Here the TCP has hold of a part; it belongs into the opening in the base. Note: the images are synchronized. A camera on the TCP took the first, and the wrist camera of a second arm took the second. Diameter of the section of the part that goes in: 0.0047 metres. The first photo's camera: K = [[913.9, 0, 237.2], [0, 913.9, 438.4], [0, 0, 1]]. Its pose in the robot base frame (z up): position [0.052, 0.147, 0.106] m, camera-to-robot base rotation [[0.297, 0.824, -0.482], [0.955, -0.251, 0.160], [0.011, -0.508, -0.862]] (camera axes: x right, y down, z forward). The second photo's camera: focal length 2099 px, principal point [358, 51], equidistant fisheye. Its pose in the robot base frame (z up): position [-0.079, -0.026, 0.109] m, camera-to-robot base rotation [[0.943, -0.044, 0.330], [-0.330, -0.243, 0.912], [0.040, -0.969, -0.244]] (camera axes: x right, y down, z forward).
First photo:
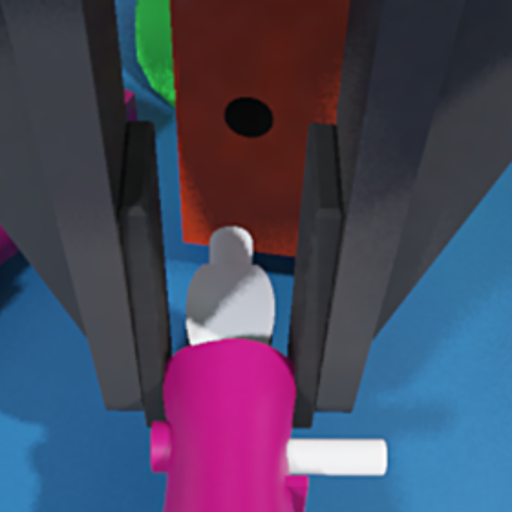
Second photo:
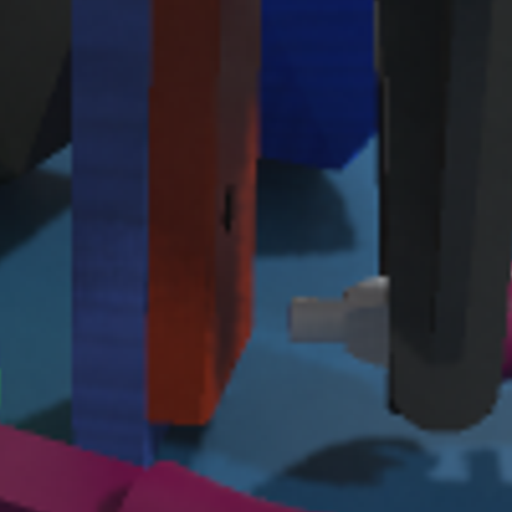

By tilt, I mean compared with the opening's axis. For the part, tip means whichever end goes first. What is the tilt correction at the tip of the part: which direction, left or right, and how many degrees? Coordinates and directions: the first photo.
Right, 9°
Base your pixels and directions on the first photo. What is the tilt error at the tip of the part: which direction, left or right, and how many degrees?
Left, 9°
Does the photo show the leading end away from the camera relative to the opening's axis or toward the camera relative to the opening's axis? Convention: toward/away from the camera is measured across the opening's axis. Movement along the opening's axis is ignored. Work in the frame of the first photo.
away
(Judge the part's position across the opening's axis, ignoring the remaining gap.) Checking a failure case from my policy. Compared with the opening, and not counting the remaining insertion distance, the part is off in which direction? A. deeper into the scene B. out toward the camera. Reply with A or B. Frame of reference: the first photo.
A
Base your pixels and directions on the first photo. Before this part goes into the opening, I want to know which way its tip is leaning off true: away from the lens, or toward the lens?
Away from the lens
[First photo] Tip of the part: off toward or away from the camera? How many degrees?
Away, 2°
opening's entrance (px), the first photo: [248, 117]
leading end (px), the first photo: [230, 240]
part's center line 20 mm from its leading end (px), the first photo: [229, 387]
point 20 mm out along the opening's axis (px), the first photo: [216, 260]
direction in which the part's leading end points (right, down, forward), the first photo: [0.00, -0.85, 0.52]
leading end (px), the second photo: [290, 320]
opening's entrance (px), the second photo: [228, 209]
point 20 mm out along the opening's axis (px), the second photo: [421, 224]
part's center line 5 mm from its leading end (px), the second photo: [338, 320]
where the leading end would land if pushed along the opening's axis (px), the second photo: [224, 314]
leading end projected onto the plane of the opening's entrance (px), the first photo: [240, 196]
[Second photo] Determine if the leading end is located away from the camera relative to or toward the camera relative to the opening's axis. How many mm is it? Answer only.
3.2 mm away
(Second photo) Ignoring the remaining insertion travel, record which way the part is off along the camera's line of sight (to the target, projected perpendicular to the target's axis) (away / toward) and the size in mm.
Away, 3.2 mm
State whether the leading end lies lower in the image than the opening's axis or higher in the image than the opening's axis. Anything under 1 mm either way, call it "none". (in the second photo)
lower
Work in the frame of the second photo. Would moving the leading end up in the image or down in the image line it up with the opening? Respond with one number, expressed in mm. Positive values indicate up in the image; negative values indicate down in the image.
11.0
